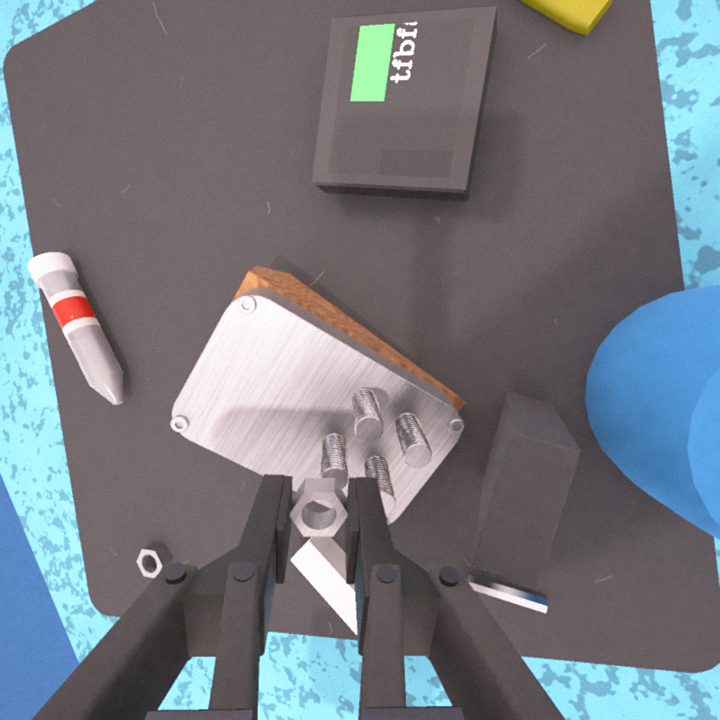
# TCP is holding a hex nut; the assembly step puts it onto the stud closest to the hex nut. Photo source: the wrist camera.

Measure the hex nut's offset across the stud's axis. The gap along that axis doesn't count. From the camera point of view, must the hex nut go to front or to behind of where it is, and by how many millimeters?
To front, 2.5 mm
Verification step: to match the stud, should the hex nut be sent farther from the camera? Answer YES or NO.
NO
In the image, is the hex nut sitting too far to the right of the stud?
No
